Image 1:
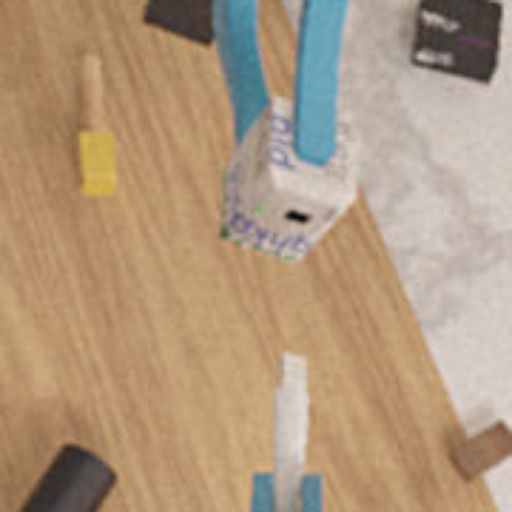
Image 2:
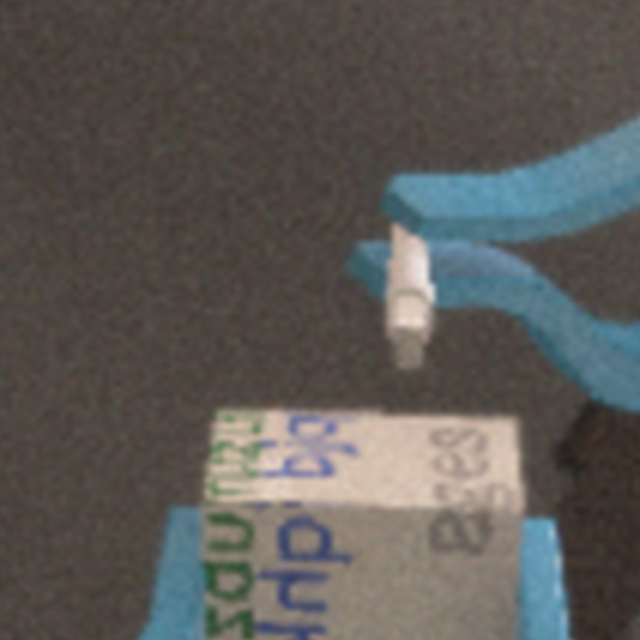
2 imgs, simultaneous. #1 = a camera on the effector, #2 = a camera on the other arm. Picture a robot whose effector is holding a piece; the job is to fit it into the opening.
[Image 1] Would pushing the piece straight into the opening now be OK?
Yes. It's lined up and straight, so guide it straight in.

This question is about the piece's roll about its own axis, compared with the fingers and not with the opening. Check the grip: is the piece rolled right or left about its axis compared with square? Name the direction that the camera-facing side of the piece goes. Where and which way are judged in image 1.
Right
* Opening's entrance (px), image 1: (297, 216)
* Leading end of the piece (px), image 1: (292, 358)
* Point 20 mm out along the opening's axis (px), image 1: (293, 320)
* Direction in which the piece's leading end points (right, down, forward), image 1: [0.04, -0.94, 0.34]
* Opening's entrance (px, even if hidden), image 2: (409, 493)
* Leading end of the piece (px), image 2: (409, 347)
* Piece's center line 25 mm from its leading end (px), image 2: (409, 240)
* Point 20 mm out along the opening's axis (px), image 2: (409, 381)
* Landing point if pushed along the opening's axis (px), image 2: (409, 493)
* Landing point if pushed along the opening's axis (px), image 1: (297, 216)
